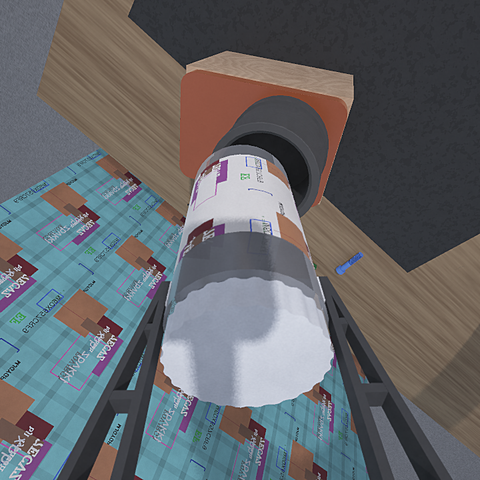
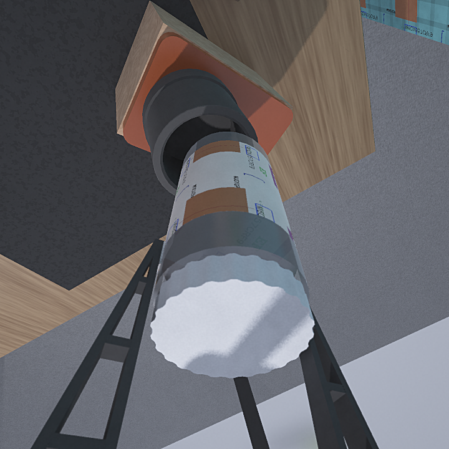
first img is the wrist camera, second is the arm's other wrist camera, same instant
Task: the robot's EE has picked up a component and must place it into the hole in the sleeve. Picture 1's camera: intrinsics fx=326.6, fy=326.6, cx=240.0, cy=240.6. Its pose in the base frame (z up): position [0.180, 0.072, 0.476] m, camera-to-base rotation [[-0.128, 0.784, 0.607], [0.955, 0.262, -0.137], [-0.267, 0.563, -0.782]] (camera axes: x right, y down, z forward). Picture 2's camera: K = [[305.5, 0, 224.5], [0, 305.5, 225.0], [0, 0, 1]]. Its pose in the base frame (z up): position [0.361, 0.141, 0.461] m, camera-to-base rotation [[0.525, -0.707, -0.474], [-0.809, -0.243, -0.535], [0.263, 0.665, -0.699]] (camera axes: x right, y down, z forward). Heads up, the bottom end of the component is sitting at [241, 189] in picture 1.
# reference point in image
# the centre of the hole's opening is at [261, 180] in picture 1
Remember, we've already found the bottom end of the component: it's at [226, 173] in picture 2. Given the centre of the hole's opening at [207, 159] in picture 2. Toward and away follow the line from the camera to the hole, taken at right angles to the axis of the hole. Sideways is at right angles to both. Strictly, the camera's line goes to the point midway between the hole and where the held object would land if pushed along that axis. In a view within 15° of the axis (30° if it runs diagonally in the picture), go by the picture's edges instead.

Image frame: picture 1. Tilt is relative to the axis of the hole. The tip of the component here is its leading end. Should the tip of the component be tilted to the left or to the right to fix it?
The tip should be tilted to the right.

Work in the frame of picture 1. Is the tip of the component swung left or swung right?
It's swung left.

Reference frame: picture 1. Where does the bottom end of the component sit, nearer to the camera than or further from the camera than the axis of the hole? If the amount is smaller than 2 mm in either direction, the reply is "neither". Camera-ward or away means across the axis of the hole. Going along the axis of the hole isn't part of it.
Further

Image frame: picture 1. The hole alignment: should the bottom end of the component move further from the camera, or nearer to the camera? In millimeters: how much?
5 mm nearer
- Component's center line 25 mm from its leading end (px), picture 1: [242, 208]
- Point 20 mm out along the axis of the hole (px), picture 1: [255, 193]
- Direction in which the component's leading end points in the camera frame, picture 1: [-0.01, -0.59, 0.81]
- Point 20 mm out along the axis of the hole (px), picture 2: [214, 174]
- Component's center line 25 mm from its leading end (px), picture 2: [227, 191]
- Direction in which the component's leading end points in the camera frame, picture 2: [-0.01, -0.59, 0.81]
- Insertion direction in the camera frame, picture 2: [-0.26, -0.66, 0.70]
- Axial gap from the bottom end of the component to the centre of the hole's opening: 16 mm
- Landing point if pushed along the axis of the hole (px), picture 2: [220, 161]
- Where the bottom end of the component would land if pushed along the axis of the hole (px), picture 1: [247, 179]
